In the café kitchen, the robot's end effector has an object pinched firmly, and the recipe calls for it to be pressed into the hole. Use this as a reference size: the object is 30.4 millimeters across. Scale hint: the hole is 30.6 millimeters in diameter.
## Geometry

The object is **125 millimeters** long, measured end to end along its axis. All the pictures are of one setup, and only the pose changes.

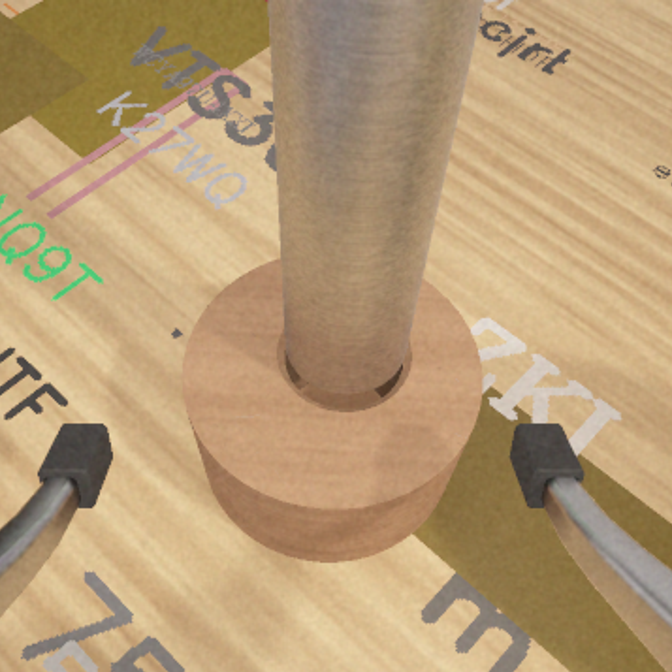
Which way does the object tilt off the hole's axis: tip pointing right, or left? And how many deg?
0°

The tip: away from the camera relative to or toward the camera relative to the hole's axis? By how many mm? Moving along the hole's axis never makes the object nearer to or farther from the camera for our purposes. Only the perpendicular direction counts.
0.0 mm

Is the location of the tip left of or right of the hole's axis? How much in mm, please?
right, 0.1 mm

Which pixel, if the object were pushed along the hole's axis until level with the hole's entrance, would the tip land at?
(344, 352)

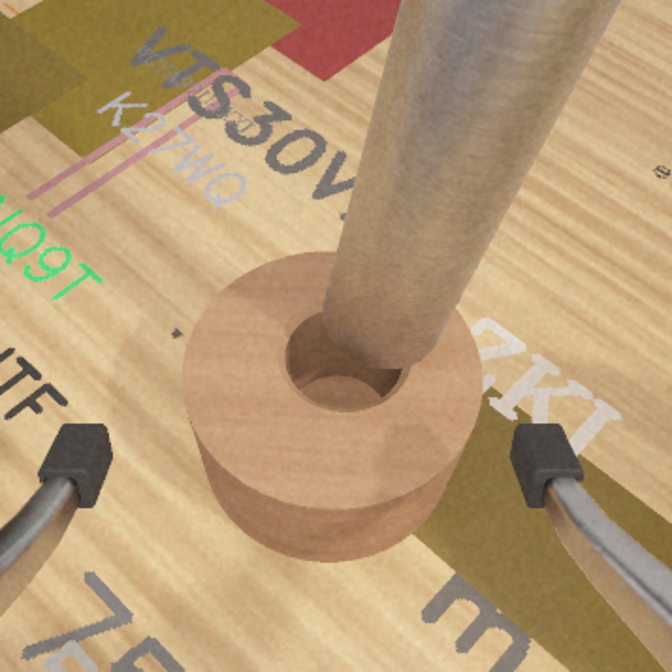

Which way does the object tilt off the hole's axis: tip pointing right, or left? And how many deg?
left, 7°

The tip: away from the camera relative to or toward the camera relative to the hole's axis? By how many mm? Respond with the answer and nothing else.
away, 7.9 mm

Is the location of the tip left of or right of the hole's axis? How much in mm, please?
right, 8.3 mm

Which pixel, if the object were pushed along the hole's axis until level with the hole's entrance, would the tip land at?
(379, 330)

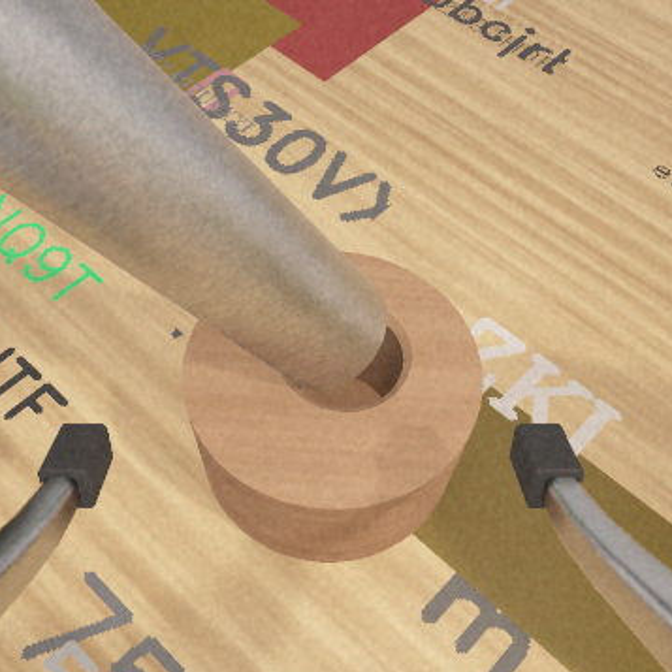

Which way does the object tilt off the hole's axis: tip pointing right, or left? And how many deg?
right, 32°

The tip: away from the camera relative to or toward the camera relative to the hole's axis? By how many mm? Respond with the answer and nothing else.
0.0 mm

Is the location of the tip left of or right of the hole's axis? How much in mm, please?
left, 3.6 mm

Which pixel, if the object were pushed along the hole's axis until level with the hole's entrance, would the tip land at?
(330, 351)

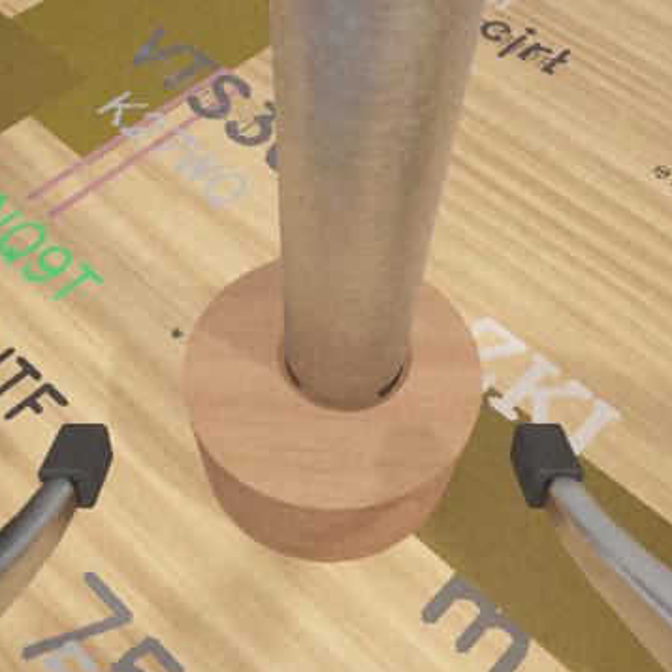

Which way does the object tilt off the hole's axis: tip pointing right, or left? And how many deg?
0°

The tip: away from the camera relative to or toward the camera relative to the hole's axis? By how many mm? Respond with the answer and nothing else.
0.0 mm

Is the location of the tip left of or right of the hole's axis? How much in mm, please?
0.0 mm

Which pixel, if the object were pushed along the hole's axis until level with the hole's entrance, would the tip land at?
(344, 352)

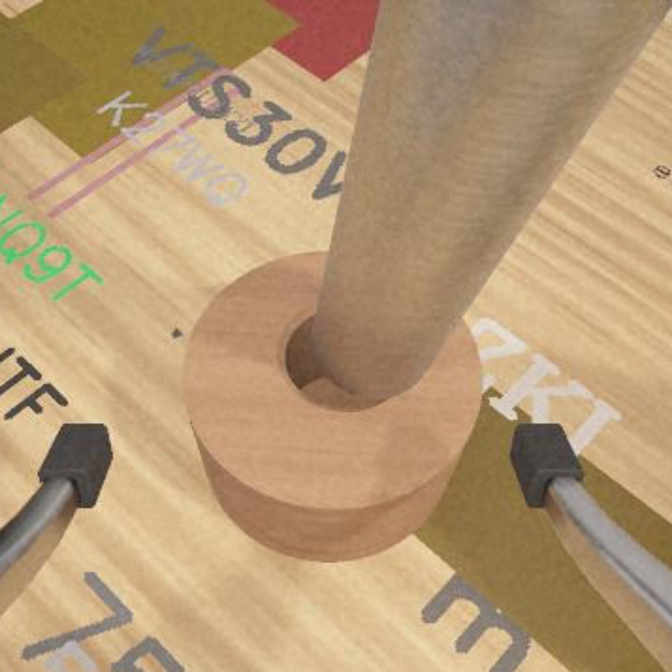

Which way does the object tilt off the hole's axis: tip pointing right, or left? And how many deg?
left, 6°

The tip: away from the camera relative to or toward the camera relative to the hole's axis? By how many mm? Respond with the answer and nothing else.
toward, 0.1 mm

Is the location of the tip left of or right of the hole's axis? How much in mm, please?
right, 6.7 mm

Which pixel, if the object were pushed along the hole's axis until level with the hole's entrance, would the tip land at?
(370, 355)

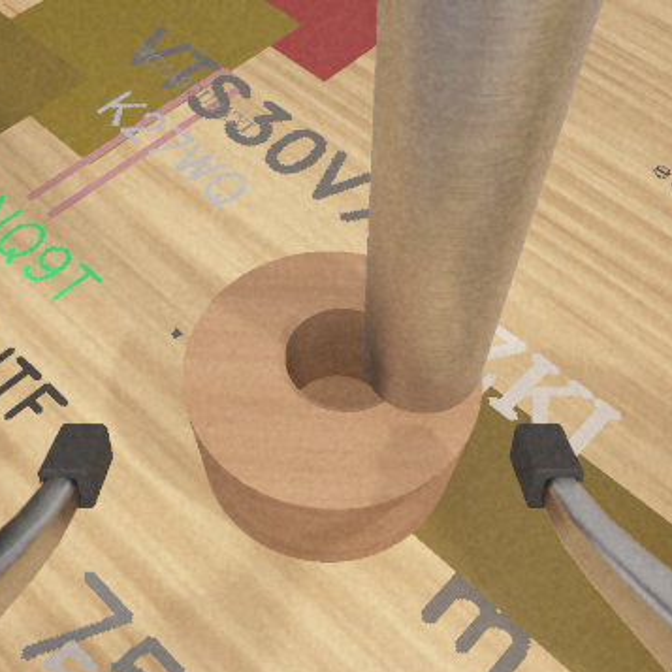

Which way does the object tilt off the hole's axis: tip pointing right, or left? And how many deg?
right, 3°

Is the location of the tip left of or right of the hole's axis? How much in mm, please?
right, 19.8 mm

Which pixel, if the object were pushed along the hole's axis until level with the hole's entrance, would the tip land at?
(421, 362)

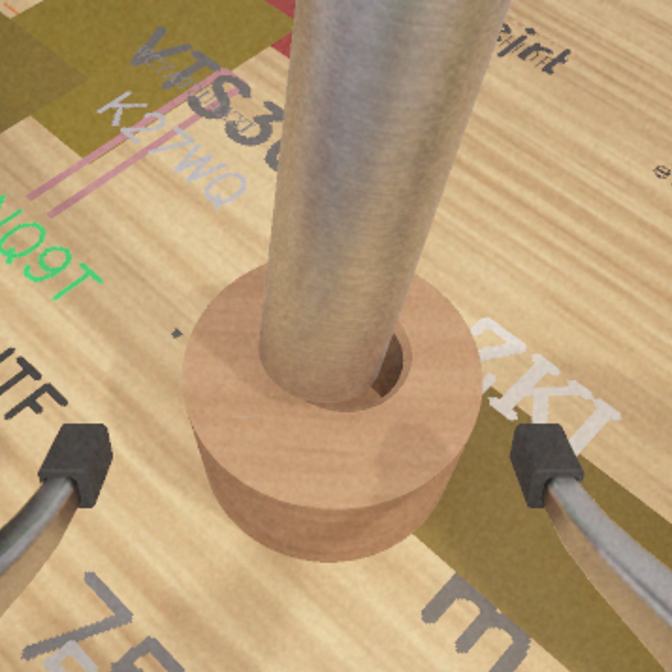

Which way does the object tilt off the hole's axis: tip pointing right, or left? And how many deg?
left, 7°

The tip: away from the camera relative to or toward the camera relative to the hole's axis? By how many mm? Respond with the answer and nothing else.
toward, 4.8 mm

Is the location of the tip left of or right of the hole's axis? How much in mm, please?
left, 5.9 mm

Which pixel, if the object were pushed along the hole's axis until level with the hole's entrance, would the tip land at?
(320, 366)

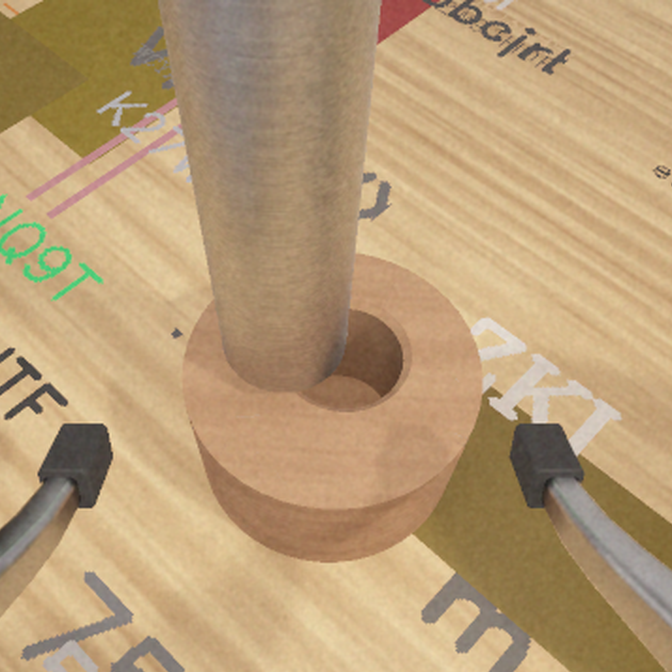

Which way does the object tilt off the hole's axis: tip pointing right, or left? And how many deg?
0°

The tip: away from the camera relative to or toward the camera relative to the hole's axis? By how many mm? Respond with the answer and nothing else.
toward, 1.2 mm

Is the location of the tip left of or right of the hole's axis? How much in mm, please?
left, 15.1 mm

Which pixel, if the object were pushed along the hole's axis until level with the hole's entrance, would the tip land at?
(285, 355)
